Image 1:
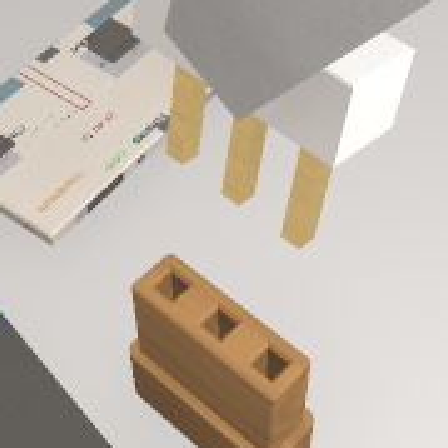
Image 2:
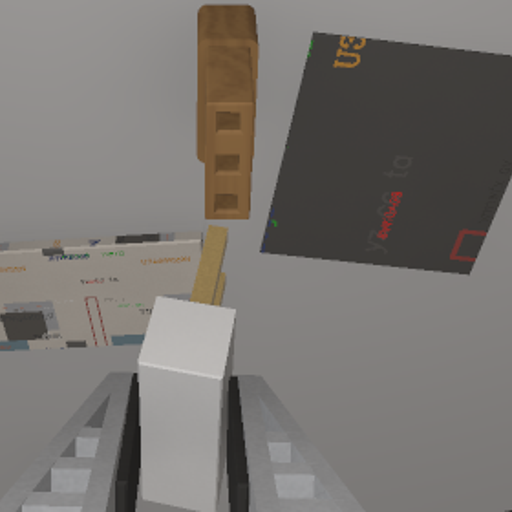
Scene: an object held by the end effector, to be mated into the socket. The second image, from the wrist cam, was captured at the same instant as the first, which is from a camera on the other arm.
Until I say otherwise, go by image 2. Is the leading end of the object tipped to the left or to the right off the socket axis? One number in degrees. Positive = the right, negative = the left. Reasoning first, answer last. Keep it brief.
Leading end at (216, 278)
30 mm back along its center line: (185, 417)
If it were straight, that would be at (218, 420)
The difference has a component of 33.4 px to the left
At about 6.1 px/mm, that's 33.4 / 6.1 = 5.5 mm
Its back end leans asin(5.5 / 30) = 11° that way, so its leading end points to the right
=> 11
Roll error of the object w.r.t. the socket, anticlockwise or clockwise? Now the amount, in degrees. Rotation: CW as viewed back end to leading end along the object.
clockwise, 1 degree
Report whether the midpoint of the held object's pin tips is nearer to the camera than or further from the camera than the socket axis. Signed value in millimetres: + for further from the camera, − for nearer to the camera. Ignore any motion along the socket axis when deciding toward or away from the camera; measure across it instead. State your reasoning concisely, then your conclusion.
Image 2: leading end at (216, 278), socket at (228, 164)
Image 1: leading end at (237, 194), socket at (218, 322)
Let g be the gap along the axis, d the offset away from image 2's camera, and s the offset to the right in image 2
s ≈ -3.1 mm
In image 2 it looks 21.4 mm out along the axis: 0.66 g + 0.75 d + 0.01 s = 21.4
In image 1 it looks 3.1 mm across the axis (right is positive): -0.75 d - 0.66 s = 3.1
Solving: g = 34.1 mm, d = -1.4 mm
=> -1.4
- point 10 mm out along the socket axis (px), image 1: (218, 290)
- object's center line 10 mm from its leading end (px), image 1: (246, 144)
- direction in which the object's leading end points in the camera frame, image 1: [-0.14, 0.74, 0.66]
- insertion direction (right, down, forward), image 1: [-0.03, 0.64, 0.76]
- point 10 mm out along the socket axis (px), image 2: (229, 195)
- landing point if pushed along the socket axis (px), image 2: (214, 160)
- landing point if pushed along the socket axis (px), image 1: (236, 315)
